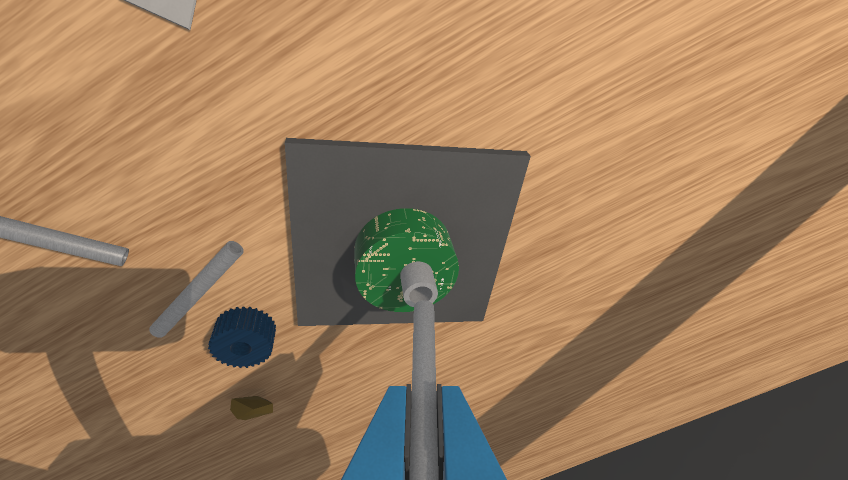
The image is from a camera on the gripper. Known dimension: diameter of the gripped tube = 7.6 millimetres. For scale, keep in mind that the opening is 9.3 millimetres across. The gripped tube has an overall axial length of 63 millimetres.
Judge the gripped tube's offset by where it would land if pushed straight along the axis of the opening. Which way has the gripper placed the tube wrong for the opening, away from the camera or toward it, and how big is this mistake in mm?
Toward the camera, 1.2 mm.

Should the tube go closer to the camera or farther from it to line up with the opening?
Farther

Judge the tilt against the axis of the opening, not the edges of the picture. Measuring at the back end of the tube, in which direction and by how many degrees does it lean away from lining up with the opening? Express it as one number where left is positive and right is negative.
+9°

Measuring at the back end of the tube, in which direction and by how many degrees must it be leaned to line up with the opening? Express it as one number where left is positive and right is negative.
-9°

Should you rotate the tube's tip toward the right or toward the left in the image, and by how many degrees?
Toward the left, 9°
